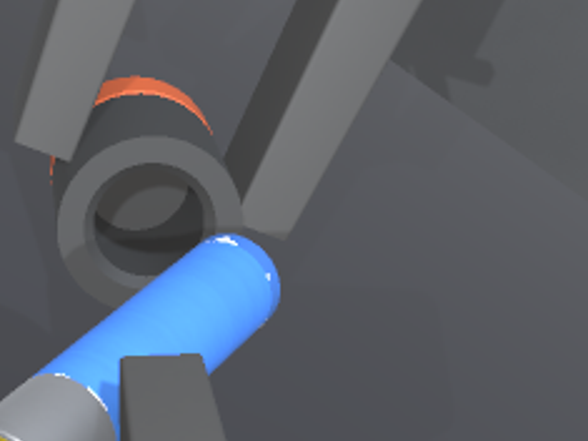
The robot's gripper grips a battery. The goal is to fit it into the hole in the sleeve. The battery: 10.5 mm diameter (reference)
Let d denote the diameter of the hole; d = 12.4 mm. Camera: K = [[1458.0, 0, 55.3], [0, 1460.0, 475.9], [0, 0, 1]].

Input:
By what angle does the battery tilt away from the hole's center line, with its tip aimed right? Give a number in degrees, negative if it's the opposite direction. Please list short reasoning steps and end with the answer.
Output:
Tip at (234, 280)
30 mm back along its center line: (85, 410)
If it were straight, that would be at (285, 415)
The difference has a component of 189.8 px left
At about 11.59 px/mm, that's 189.8 / 11.59 = 16.4 mm
Its tail end leans asin(16.4 / 30) = 33° that way, so its tip points right
Answer: 33

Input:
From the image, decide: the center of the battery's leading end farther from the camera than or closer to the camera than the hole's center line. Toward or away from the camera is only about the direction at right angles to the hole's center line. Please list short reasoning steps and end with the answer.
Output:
Tip at (234, 280), hole at (149, 227)
Gap along the axis ≈ 13.5 mm
Pushed straight in, it lands at (217, 234)
Its miss has a component of 28.0 px farther from the camera
Scale that way ≈ 8.49 px/mm
Offset = 28.0 / 8.49 = 3.3 mm
Answer: Farther

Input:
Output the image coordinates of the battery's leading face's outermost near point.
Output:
(224, 234)

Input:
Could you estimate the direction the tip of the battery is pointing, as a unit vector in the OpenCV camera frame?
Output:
[0.53, -0.47, 0.71]

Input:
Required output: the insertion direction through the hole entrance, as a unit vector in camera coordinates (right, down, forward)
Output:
[-0.04, -0.50, 0.87]

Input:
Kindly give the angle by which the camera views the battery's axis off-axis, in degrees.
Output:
35°
